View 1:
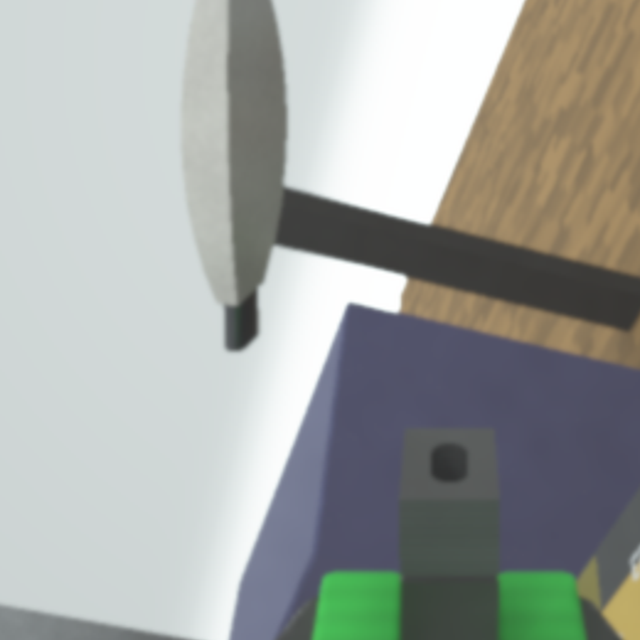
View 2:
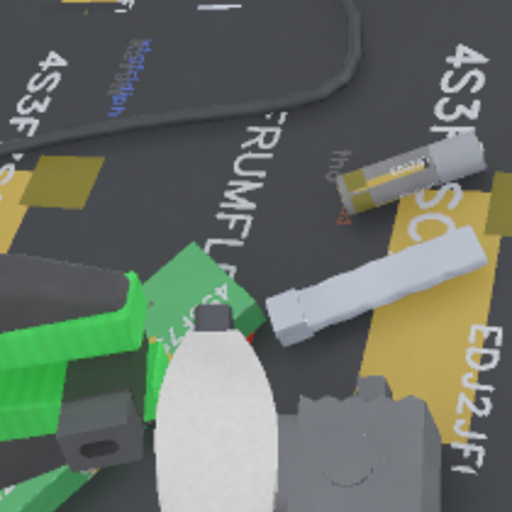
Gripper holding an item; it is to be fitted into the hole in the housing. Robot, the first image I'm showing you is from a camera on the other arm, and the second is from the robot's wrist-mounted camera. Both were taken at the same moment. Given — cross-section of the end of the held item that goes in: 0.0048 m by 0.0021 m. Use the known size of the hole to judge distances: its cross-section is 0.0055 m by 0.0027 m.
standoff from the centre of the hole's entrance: 0 mm
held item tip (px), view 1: (242, 342)
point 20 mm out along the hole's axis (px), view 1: (449, 204)
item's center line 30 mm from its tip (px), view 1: (235, 26)
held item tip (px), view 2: (213, 309)
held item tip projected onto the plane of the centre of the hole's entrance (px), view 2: (213, 309)
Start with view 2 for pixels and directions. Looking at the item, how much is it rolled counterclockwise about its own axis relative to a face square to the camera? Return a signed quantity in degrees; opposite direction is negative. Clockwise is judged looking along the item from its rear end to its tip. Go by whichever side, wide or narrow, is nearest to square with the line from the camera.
-1
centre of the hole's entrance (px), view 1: (449, 462)
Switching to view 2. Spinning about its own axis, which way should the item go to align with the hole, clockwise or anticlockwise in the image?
It should go anticlockwise.
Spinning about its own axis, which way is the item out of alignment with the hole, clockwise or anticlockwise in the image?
It's out clockwise.
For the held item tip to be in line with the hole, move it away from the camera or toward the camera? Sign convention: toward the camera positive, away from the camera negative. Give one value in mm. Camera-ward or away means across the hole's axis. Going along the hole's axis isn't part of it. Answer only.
-25
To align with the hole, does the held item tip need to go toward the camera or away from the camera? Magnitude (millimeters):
away, 25 mm
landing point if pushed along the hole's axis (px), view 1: (242, 343)
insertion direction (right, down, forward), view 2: [-0.02, -0.51, 0.86]
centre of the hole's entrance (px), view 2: (99, 448)
